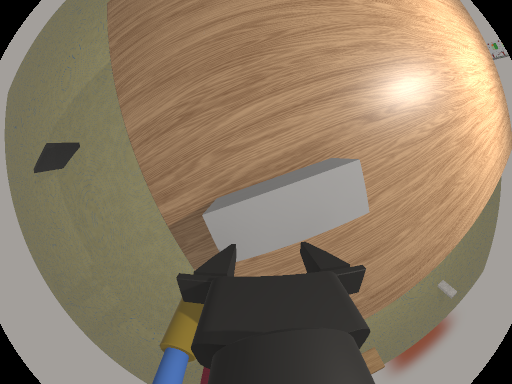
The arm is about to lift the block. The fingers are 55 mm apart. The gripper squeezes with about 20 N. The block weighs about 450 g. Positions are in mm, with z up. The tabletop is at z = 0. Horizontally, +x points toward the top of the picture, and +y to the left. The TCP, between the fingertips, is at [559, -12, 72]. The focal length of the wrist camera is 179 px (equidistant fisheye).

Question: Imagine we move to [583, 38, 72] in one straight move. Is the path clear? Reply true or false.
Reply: true

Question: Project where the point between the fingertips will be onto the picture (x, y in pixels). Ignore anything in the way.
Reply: [207, 222]

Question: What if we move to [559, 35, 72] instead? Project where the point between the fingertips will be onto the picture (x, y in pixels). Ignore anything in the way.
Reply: [213, 248]

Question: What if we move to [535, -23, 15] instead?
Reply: [273, 242]

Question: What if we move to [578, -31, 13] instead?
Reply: [281, 207]

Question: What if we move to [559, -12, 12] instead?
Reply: [264, 223]
